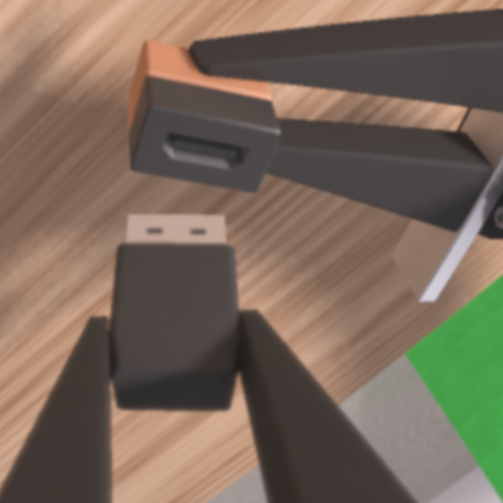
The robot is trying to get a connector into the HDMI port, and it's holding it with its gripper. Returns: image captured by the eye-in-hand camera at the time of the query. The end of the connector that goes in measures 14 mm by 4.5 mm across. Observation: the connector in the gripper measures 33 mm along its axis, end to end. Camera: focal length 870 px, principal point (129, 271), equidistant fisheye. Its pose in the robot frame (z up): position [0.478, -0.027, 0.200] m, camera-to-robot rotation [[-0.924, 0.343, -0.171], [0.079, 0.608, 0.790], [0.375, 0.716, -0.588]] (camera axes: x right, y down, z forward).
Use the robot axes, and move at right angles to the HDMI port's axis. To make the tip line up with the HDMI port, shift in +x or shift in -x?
-x

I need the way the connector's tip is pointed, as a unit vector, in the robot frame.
[-0.40, 0.23, -0.89]
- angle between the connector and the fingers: 13°

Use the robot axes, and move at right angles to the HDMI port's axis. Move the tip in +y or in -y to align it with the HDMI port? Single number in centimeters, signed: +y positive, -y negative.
0.46

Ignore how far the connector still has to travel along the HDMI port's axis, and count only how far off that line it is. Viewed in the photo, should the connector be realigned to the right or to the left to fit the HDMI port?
Right

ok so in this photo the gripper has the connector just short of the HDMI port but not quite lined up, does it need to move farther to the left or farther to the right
farther to the right

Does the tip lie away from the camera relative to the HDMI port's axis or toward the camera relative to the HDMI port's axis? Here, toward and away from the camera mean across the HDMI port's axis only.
toward

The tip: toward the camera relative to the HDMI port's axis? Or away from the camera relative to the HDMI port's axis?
toward

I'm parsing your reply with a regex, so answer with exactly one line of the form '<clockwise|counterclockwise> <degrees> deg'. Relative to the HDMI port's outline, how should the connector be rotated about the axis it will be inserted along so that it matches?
clockwise 15 deg
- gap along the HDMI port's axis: 2.41 cm
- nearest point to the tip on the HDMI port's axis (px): (218, 246)
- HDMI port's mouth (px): (205, 152)
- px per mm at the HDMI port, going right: 5.8

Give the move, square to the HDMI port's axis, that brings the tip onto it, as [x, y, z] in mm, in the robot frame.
[-5.5, 4.6, 2.8]

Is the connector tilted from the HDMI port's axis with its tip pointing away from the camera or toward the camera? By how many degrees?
5° away

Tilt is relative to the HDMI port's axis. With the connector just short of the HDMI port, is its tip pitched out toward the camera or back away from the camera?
Back away from the camera
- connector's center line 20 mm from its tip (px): (174, 318)
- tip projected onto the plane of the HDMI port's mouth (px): (168, 132)
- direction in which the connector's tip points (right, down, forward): [0.05, -0.64, 0.77]
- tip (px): (176, 226)
